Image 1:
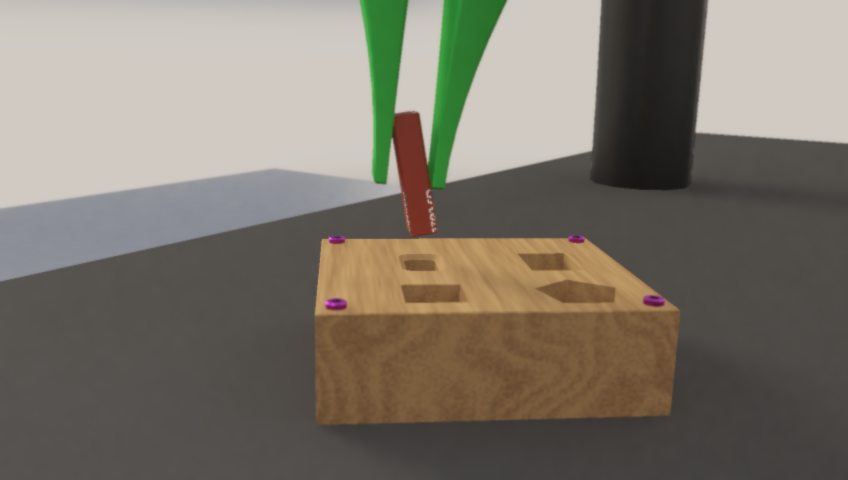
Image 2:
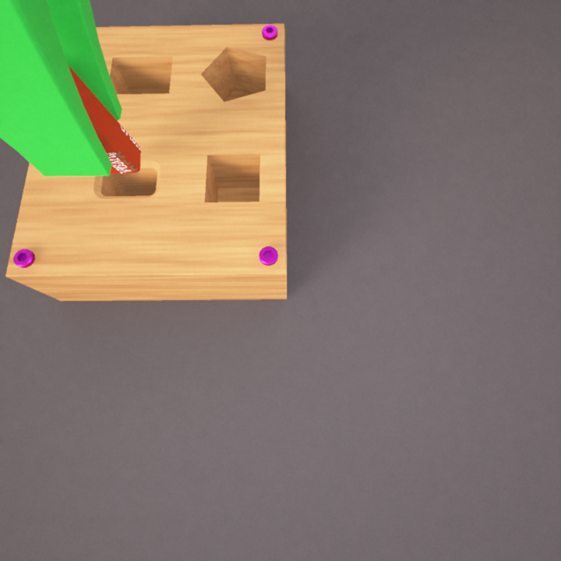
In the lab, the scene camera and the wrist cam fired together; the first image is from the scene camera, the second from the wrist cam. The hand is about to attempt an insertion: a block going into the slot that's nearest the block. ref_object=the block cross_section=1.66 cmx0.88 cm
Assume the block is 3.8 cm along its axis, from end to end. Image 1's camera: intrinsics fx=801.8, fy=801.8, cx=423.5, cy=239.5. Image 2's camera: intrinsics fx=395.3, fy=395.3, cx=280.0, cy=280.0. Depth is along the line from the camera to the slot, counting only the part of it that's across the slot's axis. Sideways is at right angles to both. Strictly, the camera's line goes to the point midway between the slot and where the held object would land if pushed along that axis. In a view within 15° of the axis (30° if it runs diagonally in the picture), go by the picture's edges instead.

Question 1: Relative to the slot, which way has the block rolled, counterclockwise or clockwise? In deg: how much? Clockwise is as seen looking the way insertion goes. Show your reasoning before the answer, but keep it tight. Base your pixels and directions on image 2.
Across its tip, its midline runs from (113, 172) to (114, 147)
Matched to the slot, that would run from (113, 172) to (114, 147)
So it's rolled about 0°
Final answer: 0 degrees
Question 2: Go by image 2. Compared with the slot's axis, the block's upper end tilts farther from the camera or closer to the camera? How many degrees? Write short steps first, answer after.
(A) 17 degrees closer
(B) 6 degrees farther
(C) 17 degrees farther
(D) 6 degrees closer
If it were straight, the block would be seen about 40° from end-on
It's seen about 34° from end-on
Its upper end leans 40 - 34 = 6° closer to the camera, so its tip points farther from the camera
Final answer: D
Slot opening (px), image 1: (421, 262)
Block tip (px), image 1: (422, 230)
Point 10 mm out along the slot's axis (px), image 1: (422, 232)
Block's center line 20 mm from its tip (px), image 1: (412, 170)
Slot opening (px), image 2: (127, 179)
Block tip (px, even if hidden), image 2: (114, 160)
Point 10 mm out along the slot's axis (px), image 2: (114, 161)
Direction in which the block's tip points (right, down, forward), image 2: [0.05, 0.12, 0.99]
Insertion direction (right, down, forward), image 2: [0.02, 0.29, 0.96]
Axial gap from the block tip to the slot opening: 10.8 mm
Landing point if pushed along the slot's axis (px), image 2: (128, 179)
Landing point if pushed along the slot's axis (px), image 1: (421, 262)
